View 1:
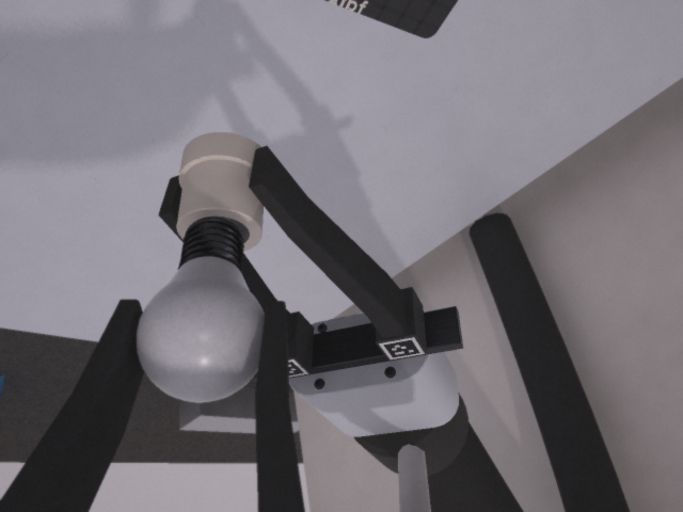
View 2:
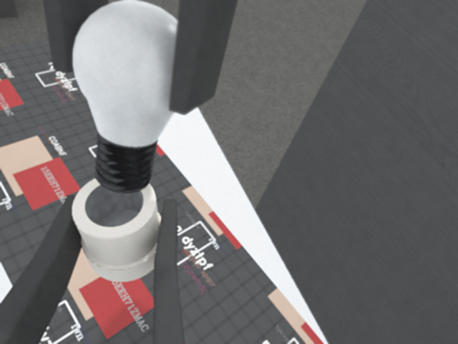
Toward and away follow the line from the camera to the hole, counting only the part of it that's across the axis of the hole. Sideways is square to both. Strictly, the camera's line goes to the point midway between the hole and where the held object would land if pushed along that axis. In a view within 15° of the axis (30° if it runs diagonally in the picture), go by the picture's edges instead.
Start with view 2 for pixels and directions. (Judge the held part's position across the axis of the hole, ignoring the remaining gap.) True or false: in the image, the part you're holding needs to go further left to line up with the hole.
True
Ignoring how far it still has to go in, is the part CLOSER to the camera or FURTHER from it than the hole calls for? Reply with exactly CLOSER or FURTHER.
FURTHER
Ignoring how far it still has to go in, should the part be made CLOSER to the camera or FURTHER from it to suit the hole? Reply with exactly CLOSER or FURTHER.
CLOSER
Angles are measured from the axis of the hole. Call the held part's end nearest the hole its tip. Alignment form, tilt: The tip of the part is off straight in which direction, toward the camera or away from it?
The tip is off straight by 9° toward the camera.
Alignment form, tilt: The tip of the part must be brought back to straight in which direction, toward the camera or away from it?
The tip must be brought back 9° away from the camera.
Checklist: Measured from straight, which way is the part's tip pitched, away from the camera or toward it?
The tip is pitched 9° toward the camera.
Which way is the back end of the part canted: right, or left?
It's canted right.
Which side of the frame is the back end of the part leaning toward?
Right
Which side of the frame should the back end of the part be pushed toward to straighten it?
Left
